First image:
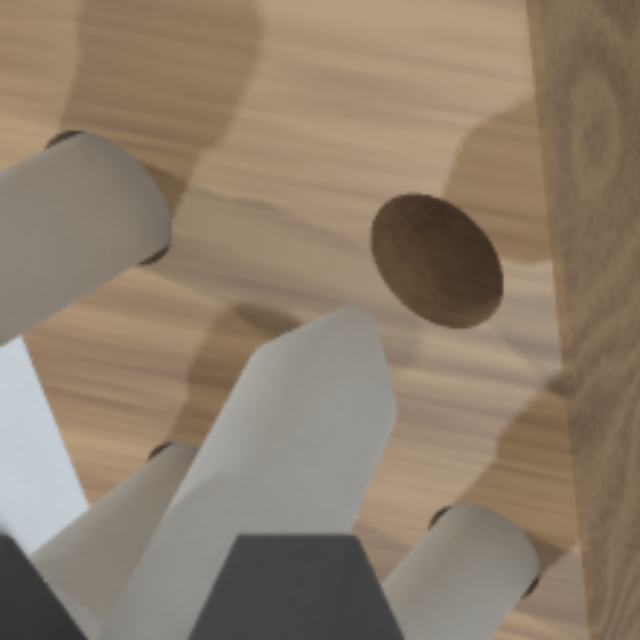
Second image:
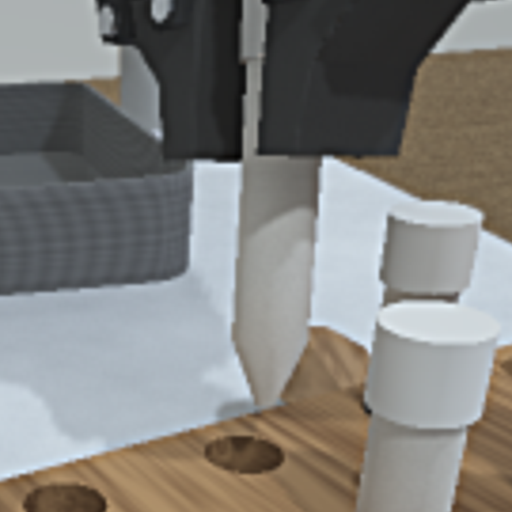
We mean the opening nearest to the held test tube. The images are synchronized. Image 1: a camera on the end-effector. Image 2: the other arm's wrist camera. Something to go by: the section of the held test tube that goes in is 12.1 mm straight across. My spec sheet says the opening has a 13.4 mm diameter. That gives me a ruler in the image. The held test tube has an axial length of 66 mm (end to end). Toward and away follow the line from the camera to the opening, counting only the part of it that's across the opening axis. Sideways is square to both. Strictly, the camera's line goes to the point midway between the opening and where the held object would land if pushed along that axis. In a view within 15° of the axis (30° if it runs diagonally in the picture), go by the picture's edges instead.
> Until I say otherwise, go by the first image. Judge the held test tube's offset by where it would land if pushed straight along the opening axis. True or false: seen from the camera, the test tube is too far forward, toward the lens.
False
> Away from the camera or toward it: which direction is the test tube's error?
Away from the camera.
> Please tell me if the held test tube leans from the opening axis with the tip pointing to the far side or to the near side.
far side
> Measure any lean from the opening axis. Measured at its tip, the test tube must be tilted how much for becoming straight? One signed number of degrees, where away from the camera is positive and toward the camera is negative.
-4°
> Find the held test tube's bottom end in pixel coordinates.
(358, 318)
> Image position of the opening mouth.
(437, 263)
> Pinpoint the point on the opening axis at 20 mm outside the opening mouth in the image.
(317, 361)
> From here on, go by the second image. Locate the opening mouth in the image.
(244, 454)
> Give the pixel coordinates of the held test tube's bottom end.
(265, 405)
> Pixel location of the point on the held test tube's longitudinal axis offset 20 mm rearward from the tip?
(273, 283)
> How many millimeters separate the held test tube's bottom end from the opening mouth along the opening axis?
10.0 mm
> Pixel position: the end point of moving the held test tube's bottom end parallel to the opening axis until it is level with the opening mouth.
(259, 458)
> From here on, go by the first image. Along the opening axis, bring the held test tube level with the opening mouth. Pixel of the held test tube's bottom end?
(415, 272)
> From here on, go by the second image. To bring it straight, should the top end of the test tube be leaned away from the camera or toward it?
Lean it 16 degrees toward the camera.
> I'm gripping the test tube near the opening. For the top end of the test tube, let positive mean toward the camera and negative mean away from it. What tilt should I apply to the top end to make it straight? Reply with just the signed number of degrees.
16
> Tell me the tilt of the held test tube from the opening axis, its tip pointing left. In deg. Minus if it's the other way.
-2
